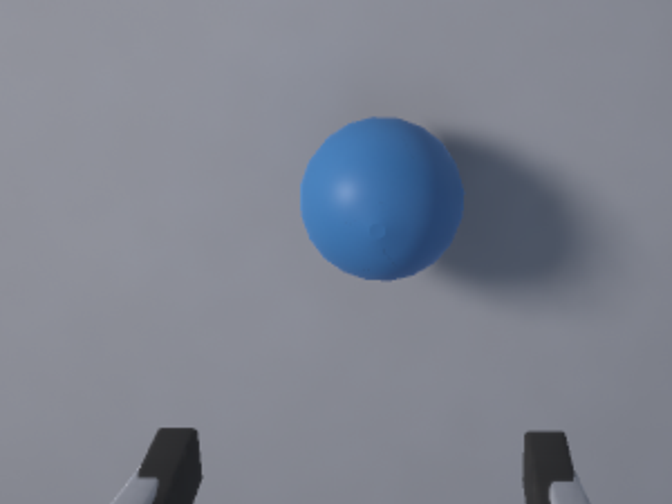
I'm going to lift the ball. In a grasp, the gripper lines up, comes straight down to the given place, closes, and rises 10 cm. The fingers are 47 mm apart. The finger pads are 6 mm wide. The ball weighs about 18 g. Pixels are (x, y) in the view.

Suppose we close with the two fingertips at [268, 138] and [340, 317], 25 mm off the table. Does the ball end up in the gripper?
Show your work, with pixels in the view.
Way in: clear.
The fingers overlap it by 6 mm from their tips.
They meet a corner or a slope.
That's too steep for friction to hold.
Answer: No
